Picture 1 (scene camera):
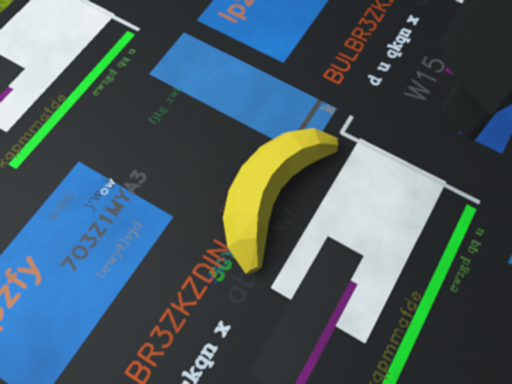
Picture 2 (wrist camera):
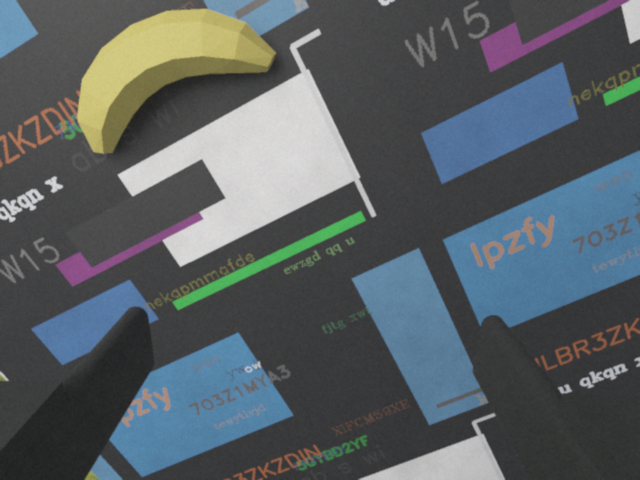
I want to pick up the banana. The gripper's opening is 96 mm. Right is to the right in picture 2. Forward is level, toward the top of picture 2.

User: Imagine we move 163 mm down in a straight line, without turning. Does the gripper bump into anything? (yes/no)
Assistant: no
